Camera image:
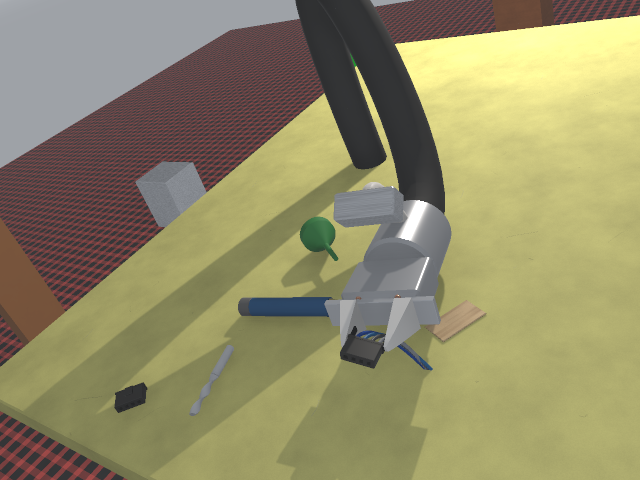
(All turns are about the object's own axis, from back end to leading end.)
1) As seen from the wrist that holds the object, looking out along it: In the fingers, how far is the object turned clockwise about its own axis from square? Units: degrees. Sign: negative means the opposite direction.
-16.7
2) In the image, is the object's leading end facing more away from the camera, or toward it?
Toward
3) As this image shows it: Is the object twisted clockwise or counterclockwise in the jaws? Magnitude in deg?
Clockwise, 16.7°
